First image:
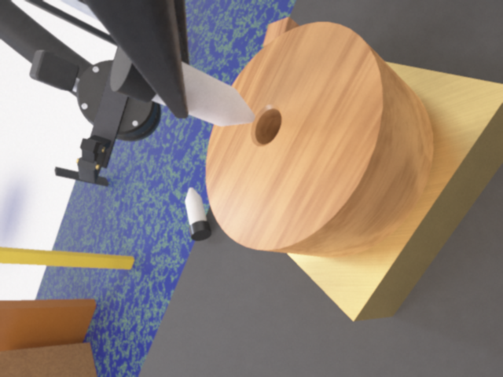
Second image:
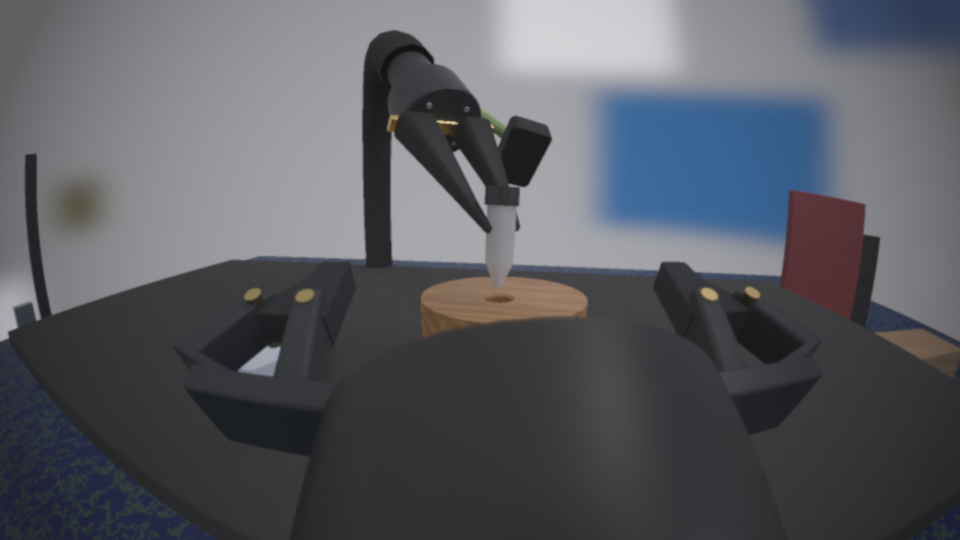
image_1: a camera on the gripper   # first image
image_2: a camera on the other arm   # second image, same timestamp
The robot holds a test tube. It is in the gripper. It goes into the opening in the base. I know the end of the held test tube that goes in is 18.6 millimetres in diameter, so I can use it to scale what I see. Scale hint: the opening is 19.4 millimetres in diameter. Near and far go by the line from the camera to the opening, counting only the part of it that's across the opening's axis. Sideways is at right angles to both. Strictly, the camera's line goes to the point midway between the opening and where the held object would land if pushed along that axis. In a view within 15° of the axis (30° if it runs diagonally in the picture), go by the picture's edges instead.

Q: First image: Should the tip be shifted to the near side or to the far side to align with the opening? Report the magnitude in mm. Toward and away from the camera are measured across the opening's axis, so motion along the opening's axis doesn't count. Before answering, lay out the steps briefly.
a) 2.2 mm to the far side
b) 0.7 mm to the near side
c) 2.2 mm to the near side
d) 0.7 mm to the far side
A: The first image: tip at (251, 118), opening at (265, 125)
The second image: tip at (497, 286), opening at (498, 297)
Let g be the gap along the axis, d the offset away from the first image's camera, and s the offset downward in the first image
s ≈ -0.2 mm
In the first image it looks 7.7 mm out along the axis: 0.79 g + 0.62 d = 7.7
In the second image it looks 7.1 mm out along the axis: 0.96 g - 0.27 d - 0.05 s = 7.1
Solving: g = 8.0 mm, d = 2.2 mm
Answer: c
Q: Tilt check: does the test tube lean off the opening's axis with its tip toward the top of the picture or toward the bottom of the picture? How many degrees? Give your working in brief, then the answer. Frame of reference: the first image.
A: Tip at (251, 118)
50 mm back along its center line: (159, 77)
If it were straight, that would be at (159, 73)
The difference has a component of 3.5 px toward the bottom of the picture
At about 2.58 px/mm, that's 3.5 / 2.58 = 1.4 mm
Its back end leans asin(1.4 / 50) = 2° that way, so its tip points toward the top of the picture
Answer: Up, 2 degrees
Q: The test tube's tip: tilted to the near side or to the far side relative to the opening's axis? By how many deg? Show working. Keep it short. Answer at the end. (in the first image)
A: If it were straight, the test tube would be seen about 54° from end-on
It's seen about 52° from end-on
Its back end leans 54 - 52 = 2° to the near side, so its tip points to the far side
Answer: Far side, 2 degrees
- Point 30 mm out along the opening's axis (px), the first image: (218, 102)
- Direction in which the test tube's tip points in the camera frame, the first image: [0.73, 0.17, 0.67]
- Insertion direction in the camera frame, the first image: [0.74, 0.21, 0.64]
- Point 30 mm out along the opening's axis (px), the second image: (499, 253)
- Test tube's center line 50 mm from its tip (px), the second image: (501, 209)
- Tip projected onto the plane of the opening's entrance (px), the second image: (497, 298)
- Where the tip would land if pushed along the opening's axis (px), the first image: (263, 123)
